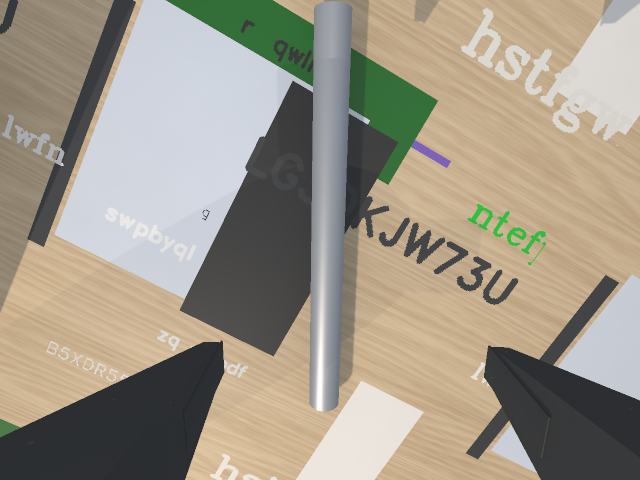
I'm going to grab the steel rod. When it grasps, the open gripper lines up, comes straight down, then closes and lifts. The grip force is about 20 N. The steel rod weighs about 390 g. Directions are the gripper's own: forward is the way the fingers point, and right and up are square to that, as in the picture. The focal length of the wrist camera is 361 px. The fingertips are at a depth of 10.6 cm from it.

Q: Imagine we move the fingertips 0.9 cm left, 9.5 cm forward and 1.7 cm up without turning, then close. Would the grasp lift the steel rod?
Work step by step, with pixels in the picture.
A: Open fingertips: [253, 230] and [396, 232]
Their height above the table: 0.5 cm
Way in: clear.
The fingers overlap it by 1.2 cm from their tips.
Width at the pads: 1.7 cm
Once gripped, the pads press on it head-on.
Weight: about 390 g
Center of mass: [327, 230], 0.1 cm horizontally from the middle of where it's gripped
The pads can hold that.
Answer: Yes.

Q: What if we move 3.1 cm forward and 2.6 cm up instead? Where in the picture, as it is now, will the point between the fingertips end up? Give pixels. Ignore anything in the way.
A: [349, 247]

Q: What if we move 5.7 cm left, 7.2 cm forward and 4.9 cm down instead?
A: [230, 363]

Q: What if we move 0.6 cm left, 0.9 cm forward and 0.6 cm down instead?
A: [331, 358]

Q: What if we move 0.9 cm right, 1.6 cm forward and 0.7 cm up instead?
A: [377, 313]
